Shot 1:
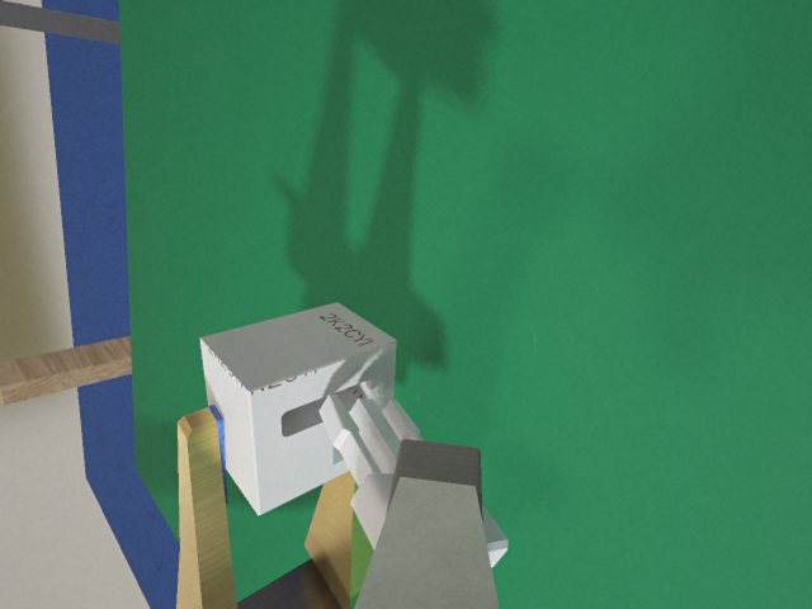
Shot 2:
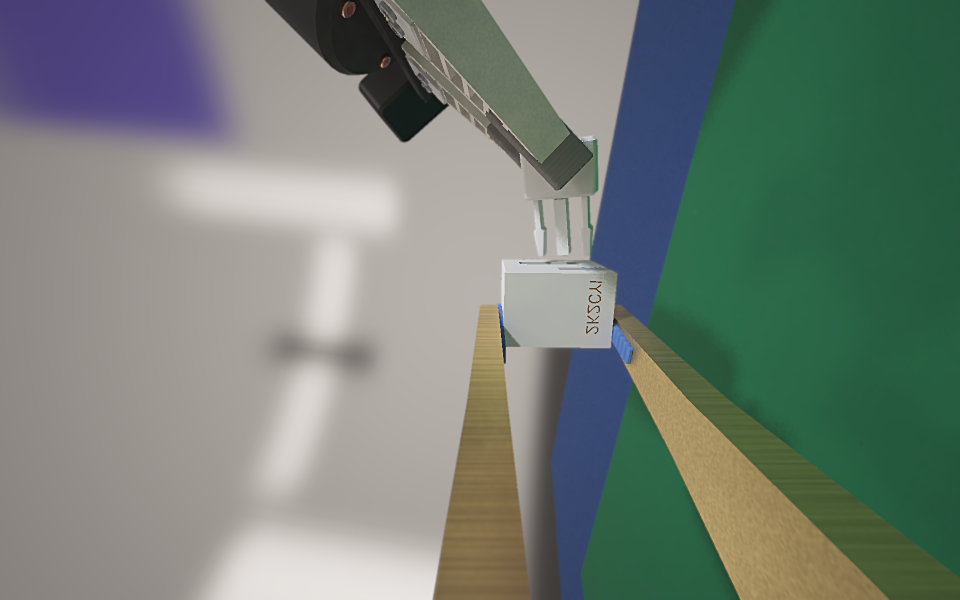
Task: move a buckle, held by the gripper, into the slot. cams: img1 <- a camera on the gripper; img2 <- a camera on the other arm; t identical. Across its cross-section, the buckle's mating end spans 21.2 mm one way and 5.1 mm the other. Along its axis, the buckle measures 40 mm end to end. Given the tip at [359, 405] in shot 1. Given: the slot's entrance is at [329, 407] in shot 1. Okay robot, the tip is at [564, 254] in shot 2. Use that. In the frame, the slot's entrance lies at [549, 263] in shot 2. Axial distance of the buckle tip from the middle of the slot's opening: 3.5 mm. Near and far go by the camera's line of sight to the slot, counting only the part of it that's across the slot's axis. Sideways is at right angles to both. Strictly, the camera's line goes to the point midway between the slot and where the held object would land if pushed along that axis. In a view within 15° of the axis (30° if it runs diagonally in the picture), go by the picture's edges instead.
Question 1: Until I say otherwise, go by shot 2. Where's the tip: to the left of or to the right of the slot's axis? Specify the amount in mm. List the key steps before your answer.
Tip at [564, 254], slot at [549, 263]
Gap along the axis ≈ 3.5 mm
Pushed straight in, it lands at [564, 263]
Its miss has a component of 15.0 px right
Scale that way ≈ 2.68 px/mm
Offset = 15.0 / 2.68 = 5.6 mm
Answer: 5.6 mm right
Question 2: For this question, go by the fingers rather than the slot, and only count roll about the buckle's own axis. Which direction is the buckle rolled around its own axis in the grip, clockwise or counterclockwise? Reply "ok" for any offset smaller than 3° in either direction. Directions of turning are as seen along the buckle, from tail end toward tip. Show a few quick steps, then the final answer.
Across its tip, its midline runs from [540, 254] to [590, 253]
Square in the fingers, that would run from [539, 258] to [589, 250]
So it's rolled about 24° clockwise
Answer: Clockwise
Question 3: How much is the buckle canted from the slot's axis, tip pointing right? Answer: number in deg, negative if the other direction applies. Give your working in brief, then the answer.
Tip at [564, 254]
20 mm back along its center line: [561, 200]
If it were straight, that would be at [567, 199]
The difference has a component of 6.6 px left
At about 2.84 px/mm, that's 6.6 / 2.84 = 2.3 mm
Its tail end leans asin(2.3 / 20) = 7° that way, so its tip points right
Answer: 7
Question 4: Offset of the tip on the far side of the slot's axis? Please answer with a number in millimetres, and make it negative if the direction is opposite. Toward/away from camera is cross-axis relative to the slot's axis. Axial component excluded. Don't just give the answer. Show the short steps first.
Shot 2: tip at [564, 254], slot at [549, 263]
Shot 1: tip at [359, 405], slot at [329, 407]
Let g be the gap along the axis, d the offset away from shot 2's camera, and s the offset to the right in shot 2
s ≈ 5.6 mm
In shot 2 it looks 3.6 mm out along the axis: 0.99 g + 0.13 d = 3.6
In shot 1 it looks -4.8 mm across the axis (down is positive): -0.72 d - 0.69 s = -4.8
Solving: g = 3.5 mm, d = 1.3 mm
Answer: 1.3
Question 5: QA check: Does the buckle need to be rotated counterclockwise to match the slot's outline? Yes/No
Yes
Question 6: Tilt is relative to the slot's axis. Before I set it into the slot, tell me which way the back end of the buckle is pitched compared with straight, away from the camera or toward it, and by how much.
Toward the camera by 13°
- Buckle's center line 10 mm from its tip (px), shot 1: [379, 438]
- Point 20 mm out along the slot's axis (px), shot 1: [384, 458]
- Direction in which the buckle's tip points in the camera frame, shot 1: [-0.48, -0.56, 0.68]
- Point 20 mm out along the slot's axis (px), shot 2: [551, 209]
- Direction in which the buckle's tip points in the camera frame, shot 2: [0.16, 0.90, 0.41]
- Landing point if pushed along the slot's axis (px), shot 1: [350, 398]
